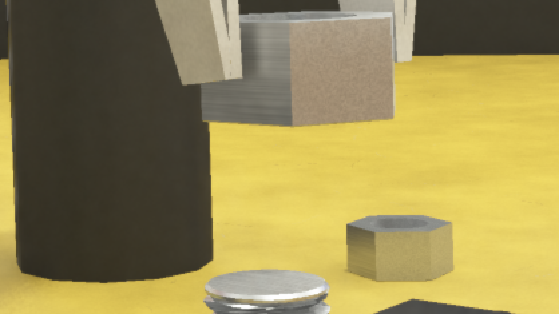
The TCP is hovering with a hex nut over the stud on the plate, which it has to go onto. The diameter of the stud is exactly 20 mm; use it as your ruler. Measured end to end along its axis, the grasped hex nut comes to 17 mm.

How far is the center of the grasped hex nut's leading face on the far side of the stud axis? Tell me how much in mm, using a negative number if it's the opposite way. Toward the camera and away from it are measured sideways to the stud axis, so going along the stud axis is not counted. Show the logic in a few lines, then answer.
Lower end at [300, 114], stud at [266, 281]
Gap along the axis ≈ 22.7 mm
Pushed straight on, it lands at [304, 244]
Its miss has a component of 37.2 px to the far side
Scale that way ≈ 1.28 px/mm
Offset = 37.2 / 1.28 = 29.1 mm
=> +29.1
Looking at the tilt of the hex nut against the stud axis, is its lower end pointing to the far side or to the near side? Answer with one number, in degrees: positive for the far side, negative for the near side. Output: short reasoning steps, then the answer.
If it were straight, the hex nut would be seen about 83° from end-on
It's seen about 83° from end-on
Its upper end leans 83 - 83 = 0°
=> 0
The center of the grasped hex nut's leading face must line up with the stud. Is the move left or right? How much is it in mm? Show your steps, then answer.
Lower end at [300, 114], stud at [266, 281]
Gap along the axis ≈ 22.7 mm
Pushed straight on, it lands at [304, 244]
Its miss has a component of 39.7 px right
Scale that way ≈ 6.1 px/mm
Offset = 39.7 / 6.1 = 6.5 mm
=> Left, 6.5 mm
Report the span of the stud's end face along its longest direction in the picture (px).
117 px
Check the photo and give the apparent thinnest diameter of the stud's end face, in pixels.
26 px
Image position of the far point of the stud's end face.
[266, 269]
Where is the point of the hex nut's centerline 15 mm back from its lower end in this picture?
[298, 28]
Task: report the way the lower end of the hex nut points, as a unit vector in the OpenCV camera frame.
[0.03, 1.00, 0.03]
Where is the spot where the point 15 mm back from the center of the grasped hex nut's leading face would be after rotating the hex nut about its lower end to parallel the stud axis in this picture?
[298, 28]
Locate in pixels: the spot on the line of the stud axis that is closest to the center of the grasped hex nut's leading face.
[261, 136]
